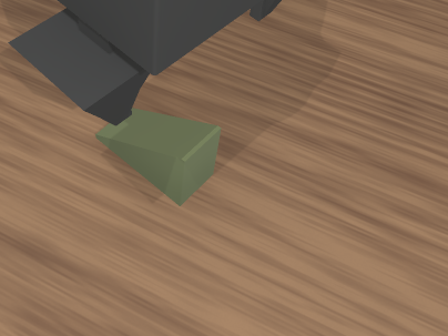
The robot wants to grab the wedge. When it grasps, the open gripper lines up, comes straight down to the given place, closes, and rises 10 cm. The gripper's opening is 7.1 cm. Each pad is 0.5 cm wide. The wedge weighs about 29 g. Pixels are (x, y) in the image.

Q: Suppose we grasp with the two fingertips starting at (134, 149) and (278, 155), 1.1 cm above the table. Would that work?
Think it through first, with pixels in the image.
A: Way in: a finger hits the wedge at (132, 143).
Answer: No
